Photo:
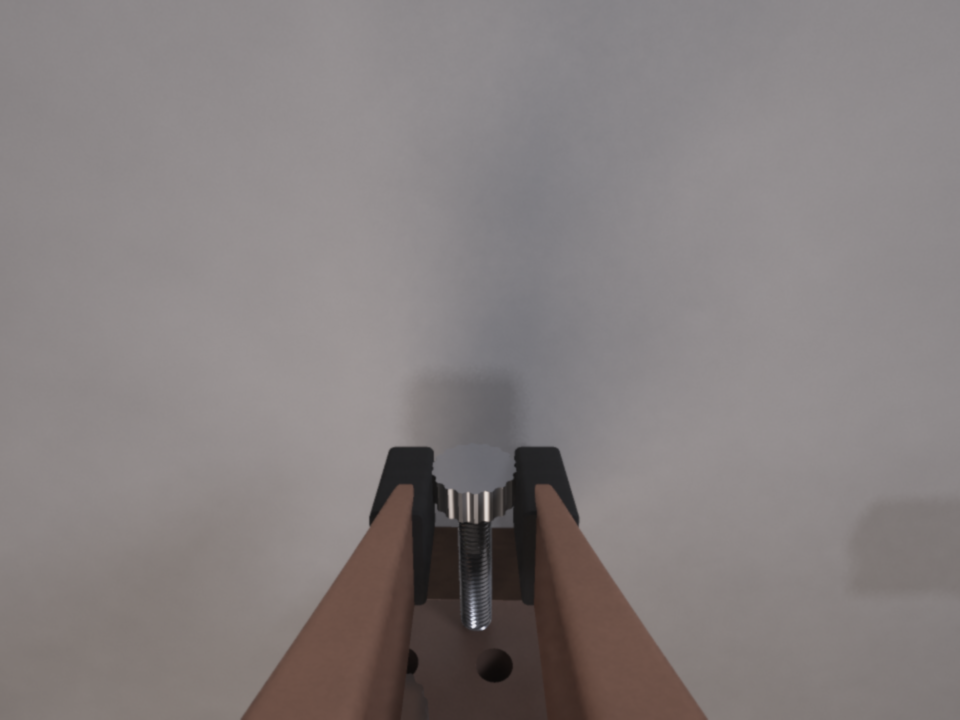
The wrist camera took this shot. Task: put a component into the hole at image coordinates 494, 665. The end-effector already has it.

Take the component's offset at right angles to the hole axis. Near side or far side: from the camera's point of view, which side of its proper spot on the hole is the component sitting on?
Far side

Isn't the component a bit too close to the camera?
No

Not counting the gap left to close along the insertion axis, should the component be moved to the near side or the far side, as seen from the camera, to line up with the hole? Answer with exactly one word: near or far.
near

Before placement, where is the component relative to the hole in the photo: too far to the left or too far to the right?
It's too far to the left.

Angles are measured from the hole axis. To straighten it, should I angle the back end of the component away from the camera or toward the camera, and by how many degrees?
Toward the camera, 5 degrees

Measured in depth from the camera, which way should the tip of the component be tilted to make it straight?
Away from the camera

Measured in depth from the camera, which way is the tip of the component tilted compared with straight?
Toward the camera
